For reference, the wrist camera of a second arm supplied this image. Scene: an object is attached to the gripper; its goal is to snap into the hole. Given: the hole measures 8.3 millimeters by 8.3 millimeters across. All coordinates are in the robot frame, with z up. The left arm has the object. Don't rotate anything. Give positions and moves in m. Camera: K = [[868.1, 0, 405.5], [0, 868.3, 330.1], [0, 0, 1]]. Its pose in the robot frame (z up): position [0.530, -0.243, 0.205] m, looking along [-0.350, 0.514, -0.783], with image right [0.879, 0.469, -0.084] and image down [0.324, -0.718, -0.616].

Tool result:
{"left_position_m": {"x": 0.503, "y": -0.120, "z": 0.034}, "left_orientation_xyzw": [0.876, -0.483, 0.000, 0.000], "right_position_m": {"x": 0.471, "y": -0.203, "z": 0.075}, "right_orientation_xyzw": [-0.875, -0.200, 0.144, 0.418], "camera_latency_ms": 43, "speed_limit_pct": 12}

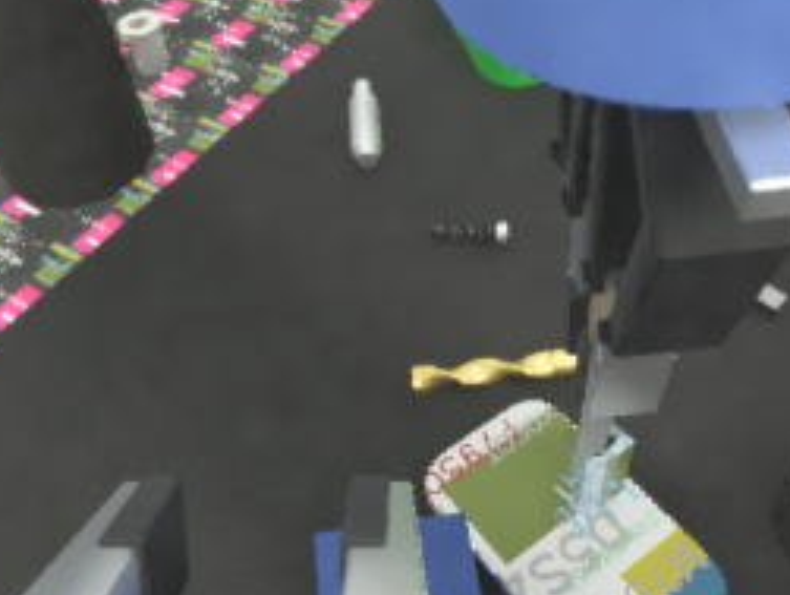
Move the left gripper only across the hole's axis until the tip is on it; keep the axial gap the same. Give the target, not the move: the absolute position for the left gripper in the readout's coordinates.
{"x": 0.505, "y": -0.118, "z": 0.034}
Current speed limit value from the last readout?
12%
